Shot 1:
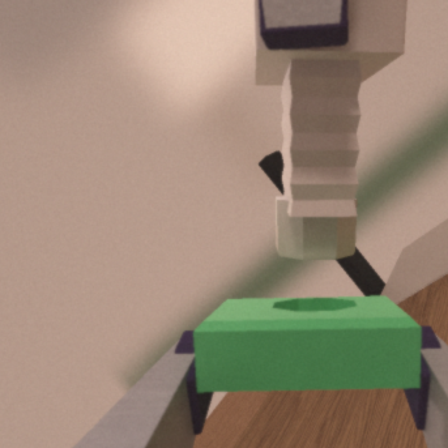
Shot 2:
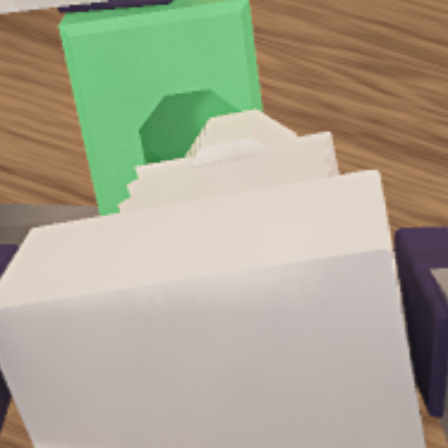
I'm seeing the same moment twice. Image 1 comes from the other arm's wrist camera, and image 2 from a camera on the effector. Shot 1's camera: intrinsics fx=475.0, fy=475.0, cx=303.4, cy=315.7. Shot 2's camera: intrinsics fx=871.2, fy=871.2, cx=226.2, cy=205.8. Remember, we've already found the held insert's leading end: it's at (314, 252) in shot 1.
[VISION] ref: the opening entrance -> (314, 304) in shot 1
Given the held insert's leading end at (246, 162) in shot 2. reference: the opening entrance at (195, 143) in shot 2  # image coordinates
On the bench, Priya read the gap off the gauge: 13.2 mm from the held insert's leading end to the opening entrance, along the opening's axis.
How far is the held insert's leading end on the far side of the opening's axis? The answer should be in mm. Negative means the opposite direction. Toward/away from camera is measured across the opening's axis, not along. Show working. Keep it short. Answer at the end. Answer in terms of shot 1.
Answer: Shot 1: tip at (314, 252), opening at (314, 304)
Shot 2: tip at (246, 162), opening at (195, 143)
Let g be the gap along the axis, d the offset away from shot 1's camera, and s the offset to the right in shot 1
s ≈ 0.3 mm
In shot 1 it looks 14.5 mm out along the axis: 0.99 g + 0.16 d = 14.5
In shot 2 it looks 9.7 mm across the axis (right is positive): 0.99 d + 0.12 s = 9.7
Solving: g = 13.1 mm, d = 9.8 mm
Answer: 9.8
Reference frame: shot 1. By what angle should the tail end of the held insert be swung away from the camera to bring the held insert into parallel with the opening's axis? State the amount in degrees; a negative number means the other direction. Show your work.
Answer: If it were straight, the held insert would be seen about 87° from end-on
It's seen about 79° from end-on
Its tail end leans 87 - 79 = 8° toward the camera, so its tip points away from the camera
Answer: 8
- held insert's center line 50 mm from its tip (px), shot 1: (316, 53)
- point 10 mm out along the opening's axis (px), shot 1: (313, 266)
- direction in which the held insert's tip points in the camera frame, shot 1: [0.00, 0.95, 0.32]
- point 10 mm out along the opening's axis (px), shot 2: (195, 161)
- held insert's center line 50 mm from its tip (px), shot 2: (219, 308)
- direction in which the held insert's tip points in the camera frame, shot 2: [0.10, -0.45, 0.89]
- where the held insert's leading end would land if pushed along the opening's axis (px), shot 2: (242, 138)
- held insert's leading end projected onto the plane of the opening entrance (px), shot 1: (315, 298)
